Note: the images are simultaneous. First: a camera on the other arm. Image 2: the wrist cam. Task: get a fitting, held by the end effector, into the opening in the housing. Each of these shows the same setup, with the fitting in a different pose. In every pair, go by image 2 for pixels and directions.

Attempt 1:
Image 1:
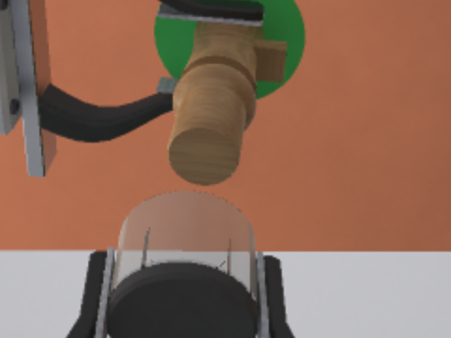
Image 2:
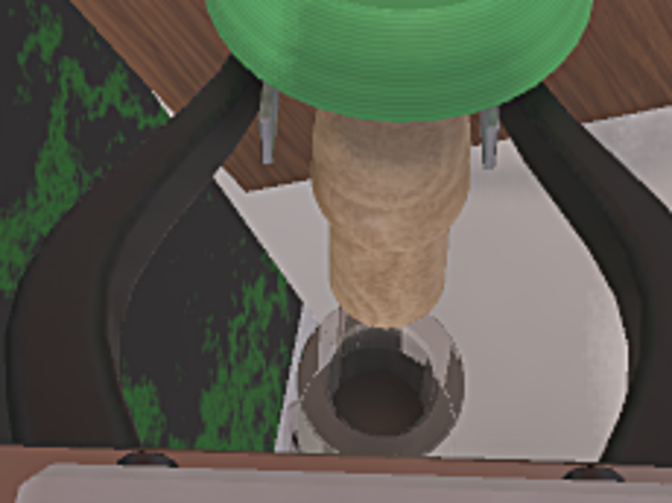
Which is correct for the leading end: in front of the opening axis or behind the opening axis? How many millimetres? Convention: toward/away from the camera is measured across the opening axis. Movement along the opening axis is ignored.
Behind, 2.1 mm
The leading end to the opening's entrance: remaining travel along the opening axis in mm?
30.6 mm

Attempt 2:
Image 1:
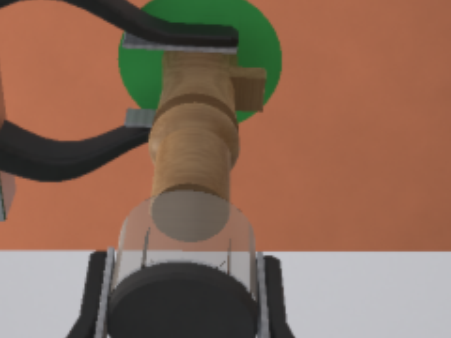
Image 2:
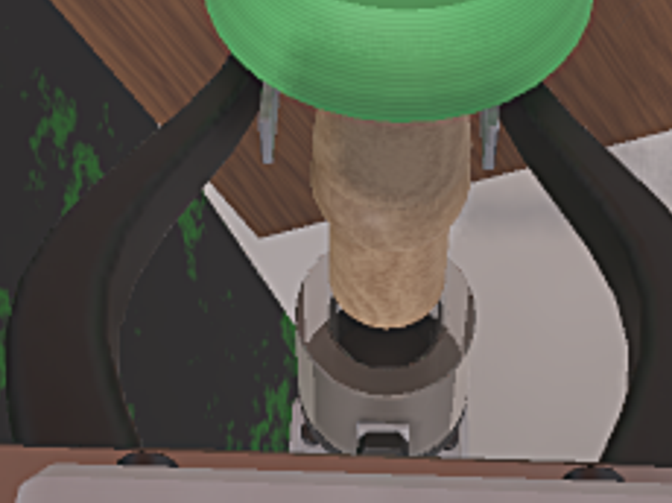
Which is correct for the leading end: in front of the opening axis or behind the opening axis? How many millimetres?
0.0 mm
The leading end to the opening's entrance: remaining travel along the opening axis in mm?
9.0 mm

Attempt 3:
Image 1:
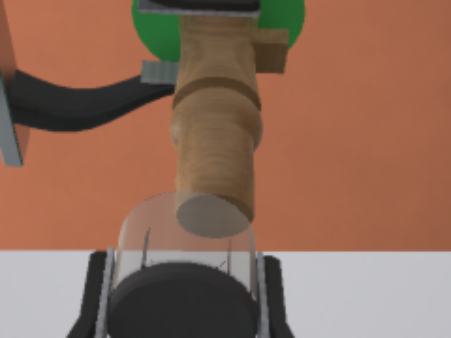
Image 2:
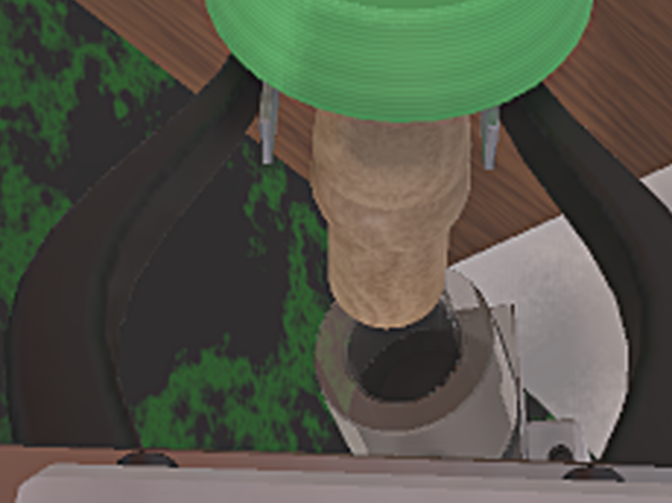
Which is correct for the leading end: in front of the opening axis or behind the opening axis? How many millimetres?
Behind, 5.2 mm
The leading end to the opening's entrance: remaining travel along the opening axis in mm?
8.9 mm

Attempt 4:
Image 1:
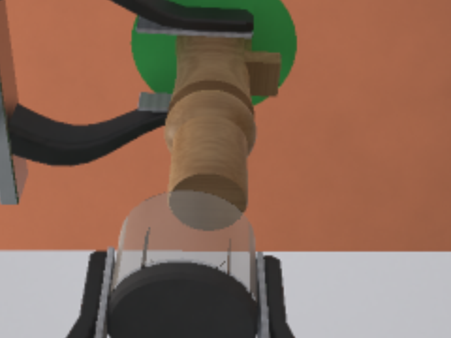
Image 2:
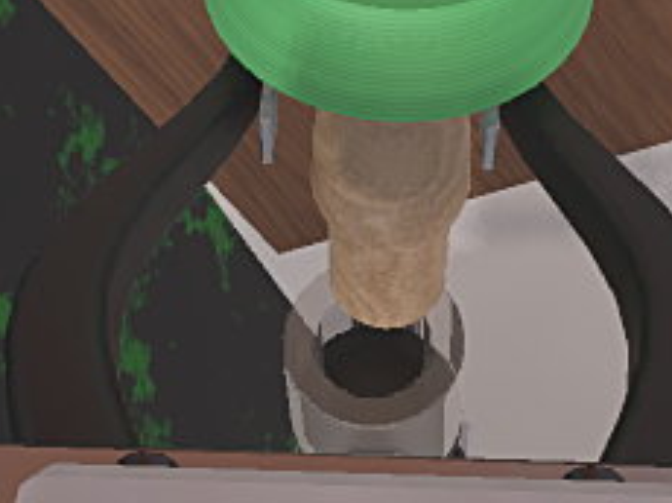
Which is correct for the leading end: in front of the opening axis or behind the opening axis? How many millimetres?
Behind, 3.7 mm
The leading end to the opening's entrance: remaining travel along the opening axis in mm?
10.3 mm

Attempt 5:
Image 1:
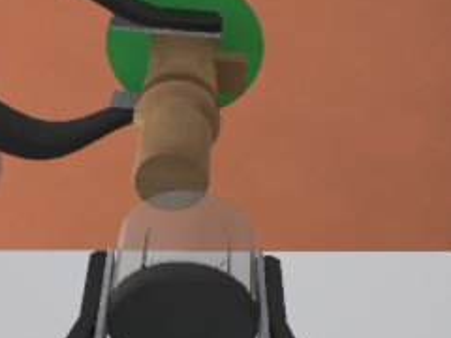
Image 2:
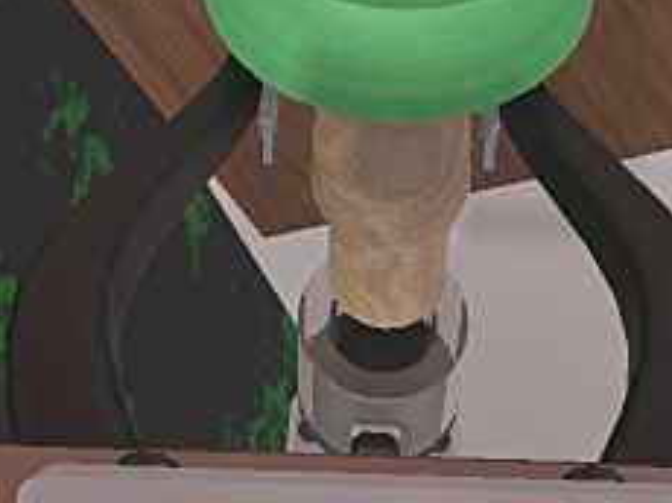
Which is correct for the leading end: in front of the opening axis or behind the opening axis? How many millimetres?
In front, 4.8 mm
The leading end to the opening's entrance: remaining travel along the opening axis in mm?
19.3 mm
